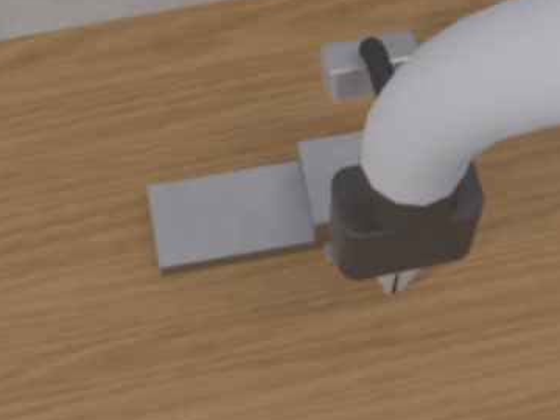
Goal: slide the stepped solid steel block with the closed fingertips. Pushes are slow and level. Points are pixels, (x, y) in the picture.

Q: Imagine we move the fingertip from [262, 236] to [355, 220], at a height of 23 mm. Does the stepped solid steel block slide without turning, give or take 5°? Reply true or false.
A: false
